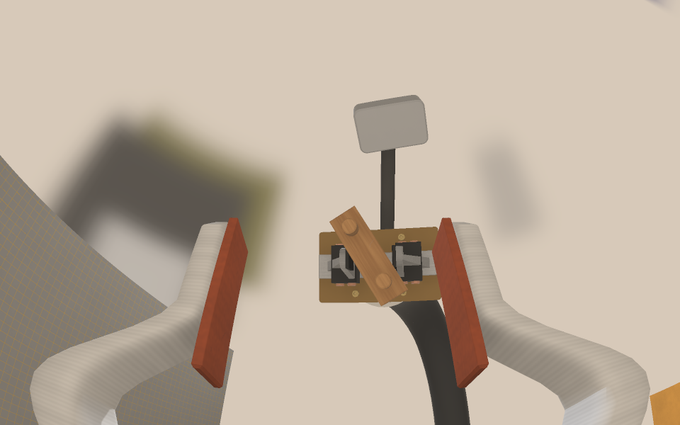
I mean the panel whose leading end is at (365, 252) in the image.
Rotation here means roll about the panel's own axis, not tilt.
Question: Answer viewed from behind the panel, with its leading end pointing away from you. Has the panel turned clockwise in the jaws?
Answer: yes
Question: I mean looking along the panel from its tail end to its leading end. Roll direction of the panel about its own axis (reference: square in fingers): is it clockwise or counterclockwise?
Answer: clockwise
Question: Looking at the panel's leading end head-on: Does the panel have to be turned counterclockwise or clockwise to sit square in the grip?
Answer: clockwise
